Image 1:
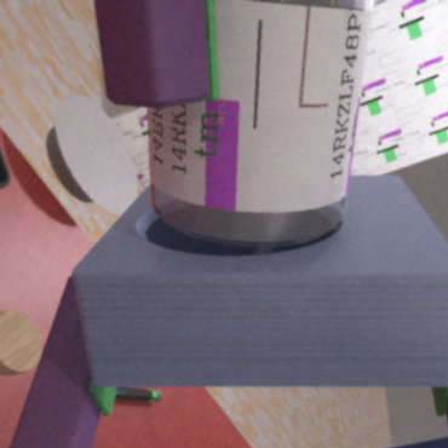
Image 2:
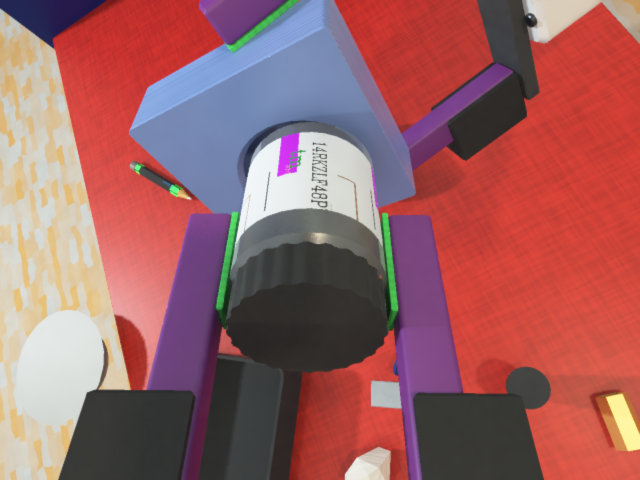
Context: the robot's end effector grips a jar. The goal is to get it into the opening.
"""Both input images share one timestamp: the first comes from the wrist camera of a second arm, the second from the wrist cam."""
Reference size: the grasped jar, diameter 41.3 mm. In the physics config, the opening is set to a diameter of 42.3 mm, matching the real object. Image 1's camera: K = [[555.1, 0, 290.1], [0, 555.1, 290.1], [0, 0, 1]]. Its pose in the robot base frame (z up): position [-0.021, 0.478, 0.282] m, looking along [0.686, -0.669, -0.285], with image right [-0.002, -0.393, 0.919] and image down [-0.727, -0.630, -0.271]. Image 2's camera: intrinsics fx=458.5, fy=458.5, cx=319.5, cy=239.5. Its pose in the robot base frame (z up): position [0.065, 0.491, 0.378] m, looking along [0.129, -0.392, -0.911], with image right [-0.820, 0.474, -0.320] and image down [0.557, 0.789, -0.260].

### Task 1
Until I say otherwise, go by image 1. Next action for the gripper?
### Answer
Tilt the jar's rear end 4° to the left and 3° further from the camera, pivoting on its leading end. Move the jar 1.8 mm to the left and 4.6 mm further from the camera. Then slide it straight in.
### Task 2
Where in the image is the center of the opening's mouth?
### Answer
[240, 218]
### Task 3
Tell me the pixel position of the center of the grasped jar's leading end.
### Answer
[248, 211]
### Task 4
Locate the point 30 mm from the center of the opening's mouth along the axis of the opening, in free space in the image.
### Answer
[235, 76]
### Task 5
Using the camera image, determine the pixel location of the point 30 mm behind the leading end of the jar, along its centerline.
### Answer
[256, 64]
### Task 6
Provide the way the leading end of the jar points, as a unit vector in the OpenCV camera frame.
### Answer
[-0.08, 0.88, 0.47]
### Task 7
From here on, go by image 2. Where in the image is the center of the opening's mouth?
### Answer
[303, 175]
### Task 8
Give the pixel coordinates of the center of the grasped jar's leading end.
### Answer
[311, 172]
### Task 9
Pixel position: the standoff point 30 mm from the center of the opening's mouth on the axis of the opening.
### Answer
[300, 243]
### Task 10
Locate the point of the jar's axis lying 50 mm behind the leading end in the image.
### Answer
[308, 290]
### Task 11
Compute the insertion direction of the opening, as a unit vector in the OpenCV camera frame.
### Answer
[0.01, -0.78, 0.62]
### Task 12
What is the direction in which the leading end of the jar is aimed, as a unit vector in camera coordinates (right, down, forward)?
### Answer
[0.01, -0.72, 0.70]
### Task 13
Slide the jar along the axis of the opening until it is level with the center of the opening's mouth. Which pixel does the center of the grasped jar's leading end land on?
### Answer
[311, 166]
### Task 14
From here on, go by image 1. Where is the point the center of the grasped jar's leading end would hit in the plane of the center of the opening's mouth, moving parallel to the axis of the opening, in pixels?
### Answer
[249, 224]
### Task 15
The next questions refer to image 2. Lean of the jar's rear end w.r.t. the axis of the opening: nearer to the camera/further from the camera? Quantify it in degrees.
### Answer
nearer, 6°
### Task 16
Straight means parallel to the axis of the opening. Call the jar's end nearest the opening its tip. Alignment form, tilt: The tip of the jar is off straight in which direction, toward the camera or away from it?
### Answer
The tip is off straight by 6° away from the camera.
